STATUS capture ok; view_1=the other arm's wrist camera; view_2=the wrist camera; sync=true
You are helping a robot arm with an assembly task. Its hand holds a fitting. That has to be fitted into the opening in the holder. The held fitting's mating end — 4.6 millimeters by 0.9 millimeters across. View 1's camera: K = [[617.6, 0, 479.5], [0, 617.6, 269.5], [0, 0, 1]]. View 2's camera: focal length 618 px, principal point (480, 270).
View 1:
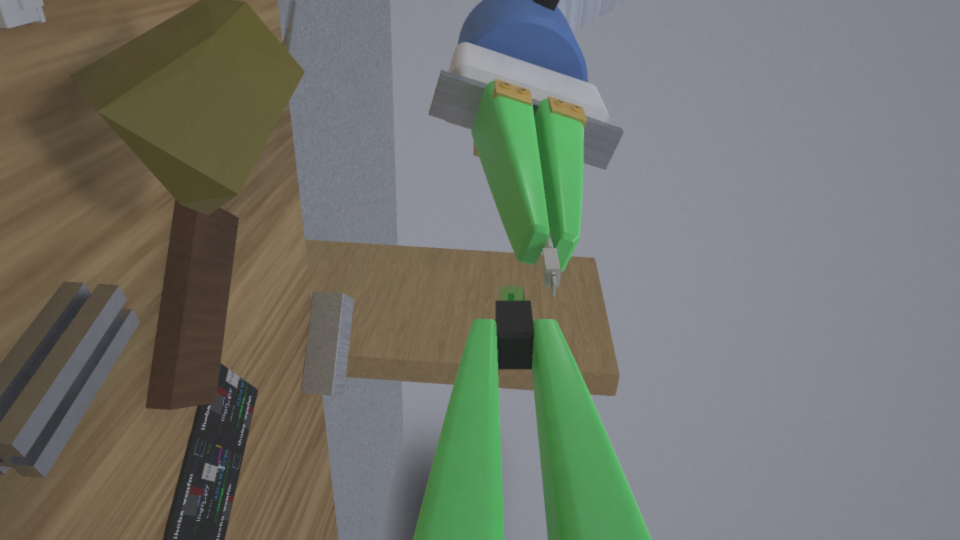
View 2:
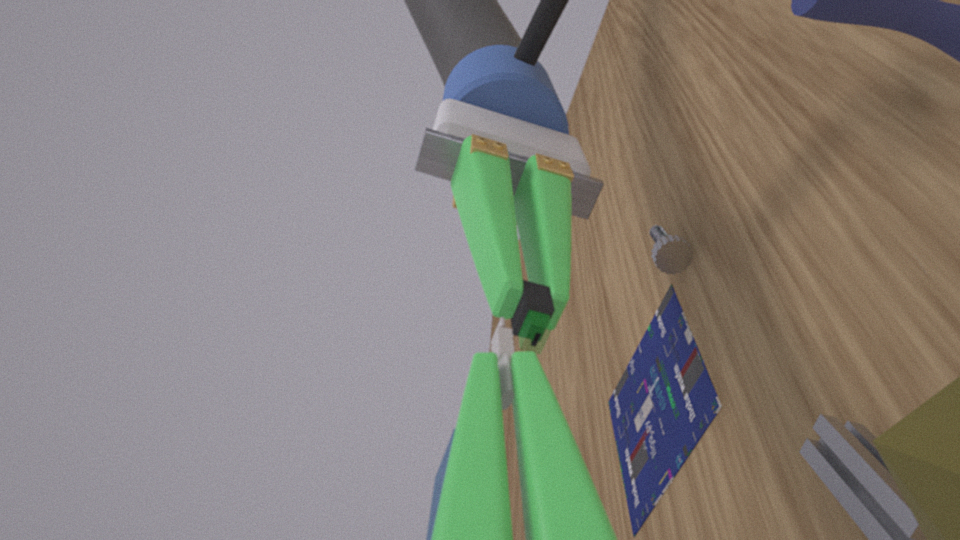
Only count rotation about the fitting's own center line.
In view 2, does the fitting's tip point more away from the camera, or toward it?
away
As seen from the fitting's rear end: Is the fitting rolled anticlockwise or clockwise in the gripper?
clockwise
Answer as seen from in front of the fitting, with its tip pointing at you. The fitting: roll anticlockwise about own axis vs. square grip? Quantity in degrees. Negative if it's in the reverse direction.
+17.5
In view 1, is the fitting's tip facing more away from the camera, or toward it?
toward
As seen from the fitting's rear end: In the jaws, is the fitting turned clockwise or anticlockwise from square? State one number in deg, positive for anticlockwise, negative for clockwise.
-17.5
